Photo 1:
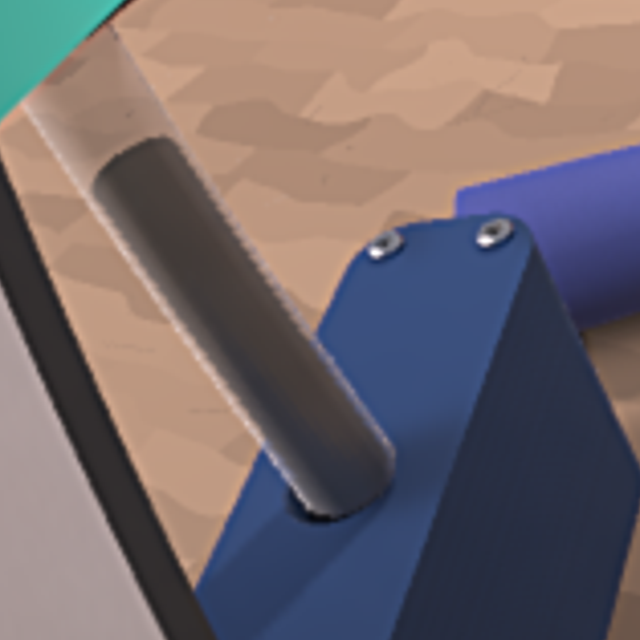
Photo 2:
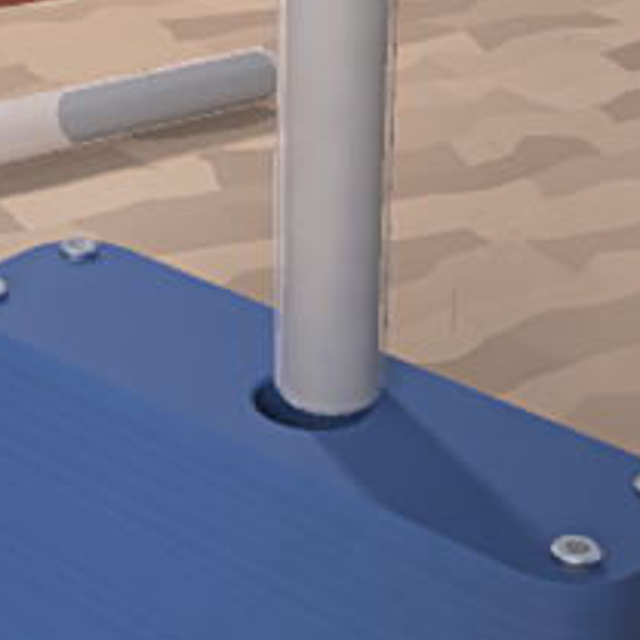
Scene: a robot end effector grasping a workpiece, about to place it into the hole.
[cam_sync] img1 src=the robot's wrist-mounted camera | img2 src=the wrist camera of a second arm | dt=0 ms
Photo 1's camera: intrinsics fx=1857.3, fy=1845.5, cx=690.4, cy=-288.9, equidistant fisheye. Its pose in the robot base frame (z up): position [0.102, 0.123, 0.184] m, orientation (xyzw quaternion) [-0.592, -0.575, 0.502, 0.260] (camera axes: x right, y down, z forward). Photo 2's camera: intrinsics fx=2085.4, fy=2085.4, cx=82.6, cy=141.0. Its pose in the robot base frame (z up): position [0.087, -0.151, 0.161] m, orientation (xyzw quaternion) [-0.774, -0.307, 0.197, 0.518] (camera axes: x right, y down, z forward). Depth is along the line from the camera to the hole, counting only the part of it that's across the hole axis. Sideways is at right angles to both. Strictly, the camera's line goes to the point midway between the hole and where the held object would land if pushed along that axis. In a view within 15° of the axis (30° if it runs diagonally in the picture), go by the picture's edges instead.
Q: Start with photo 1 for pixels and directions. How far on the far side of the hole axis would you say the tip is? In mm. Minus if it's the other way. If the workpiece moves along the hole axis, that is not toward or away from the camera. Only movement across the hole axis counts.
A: -2.1

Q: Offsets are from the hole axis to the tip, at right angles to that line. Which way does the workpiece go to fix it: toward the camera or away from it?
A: Away from the camera, 2.1 mm.

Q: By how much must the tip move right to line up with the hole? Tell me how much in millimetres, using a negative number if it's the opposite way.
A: -1.8

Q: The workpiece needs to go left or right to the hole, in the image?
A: Left

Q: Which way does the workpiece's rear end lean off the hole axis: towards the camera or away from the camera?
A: away

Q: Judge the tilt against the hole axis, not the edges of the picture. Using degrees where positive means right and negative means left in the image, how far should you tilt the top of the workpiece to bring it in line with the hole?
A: 4°

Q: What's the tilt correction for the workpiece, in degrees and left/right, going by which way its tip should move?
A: 4° left
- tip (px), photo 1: x=352, y=480
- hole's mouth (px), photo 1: x=335, y=482
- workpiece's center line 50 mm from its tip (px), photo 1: x=123, y=151
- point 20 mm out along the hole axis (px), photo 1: x=262, y=359
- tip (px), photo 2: x=329, y=386
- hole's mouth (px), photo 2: x=311, y=399
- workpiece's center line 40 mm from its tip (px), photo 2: x=336, y=57
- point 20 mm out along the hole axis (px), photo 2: x=321, y=234
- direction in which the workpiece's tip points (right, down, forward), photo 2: [0.04, 0.89, 0.45]
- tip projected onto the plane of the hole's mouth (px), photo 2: x=329, y=391
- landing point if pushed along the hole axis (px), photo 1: x=355, y=484

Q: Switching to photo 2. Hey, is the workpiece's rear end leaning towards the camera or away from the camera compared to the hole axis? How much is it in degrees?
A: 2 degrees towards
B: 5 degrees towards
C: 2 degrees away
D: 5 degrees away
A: B

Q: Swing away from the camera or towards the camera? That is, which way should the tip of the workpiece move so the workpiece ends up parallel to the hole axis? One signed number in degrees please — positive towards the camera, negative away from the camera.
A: +5
